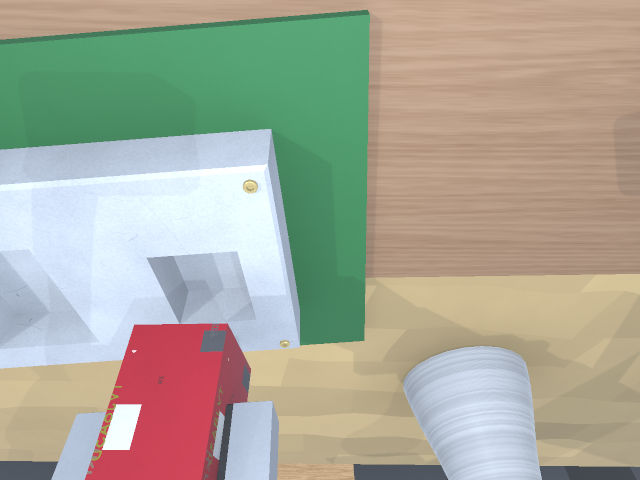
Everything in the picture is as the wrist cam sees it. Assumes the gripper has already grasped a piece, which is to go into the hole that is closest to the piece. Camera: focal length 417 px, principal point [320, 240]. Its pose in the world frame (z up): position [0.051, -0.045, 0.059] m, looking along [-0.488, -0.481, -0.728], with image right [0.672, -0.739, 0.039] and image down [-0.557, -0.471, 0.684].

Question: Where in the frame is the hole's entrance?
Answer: [206, 291]
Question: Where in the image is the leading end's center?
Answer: [198, 349]
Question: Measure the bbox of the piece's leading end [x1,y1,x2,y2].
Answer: [134, 323, 251, 369]
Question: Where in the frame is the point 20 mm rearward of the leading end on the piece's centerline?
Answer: [184, 414]
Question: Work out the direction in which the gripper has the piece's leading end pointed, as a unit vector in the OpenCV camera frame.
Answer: [0.02, -0.79, 0.62]
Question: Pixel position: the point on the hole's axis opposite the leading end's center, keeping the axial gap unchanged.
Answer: [196, 340]
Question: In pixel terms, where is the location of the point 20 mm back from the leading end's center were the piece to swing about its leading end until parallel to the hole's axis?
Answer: [186, 410]
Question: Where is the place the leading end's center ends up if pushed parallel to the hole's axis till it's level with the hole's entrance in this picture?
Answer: [207, 300]
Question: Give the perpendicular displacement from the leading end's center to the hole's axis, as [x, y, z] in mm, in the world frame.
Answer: [3.9, 3.2, 0.0]
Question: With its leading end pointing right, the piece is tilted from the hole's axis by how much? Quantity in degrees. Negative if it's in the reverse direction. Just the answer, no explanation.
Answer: 0
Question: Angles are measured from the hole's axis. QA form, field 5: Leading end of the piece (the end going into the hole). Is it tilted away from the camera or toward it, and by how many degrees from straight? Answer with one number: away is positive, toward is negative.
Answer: -9°
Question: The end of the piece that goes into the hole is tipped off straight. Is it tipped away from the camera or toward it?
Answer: toward
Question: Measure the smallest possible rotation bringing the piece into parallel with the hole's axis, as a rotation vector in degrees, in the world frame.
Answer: [-4, 9, 0]
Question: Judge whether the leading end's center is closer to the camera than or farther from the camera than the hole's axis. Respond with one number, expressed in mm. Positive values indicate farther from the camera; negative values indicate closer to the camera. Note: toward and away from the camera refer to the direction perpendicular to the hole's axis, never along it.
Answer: +4.9
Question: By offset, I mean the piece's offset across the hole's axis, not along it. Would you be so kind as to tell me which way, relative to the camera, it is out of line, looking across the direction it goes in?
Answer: Away from the camera
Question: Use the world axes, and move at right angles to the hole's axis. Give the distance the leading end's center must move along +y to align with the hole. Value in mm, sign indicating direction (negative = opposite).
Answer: +3.2
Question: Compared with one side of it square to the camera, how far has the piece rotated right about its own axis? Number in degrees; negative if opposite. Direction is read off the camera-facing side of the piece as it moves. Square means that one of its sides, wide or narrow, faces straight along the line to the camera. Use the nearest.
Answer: -21
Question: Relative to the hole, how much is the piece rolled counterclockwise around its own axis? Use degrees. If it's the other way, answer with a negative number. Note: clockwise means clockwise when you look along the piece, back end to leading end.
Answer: 0
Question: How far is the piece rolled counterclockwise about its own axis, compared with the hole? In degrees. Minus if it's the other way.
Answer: 0
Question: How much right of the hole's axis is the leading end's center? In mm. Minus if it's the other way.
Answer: +1.2
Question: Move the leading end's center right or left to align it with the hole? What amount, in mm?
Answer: 1.2 mm left
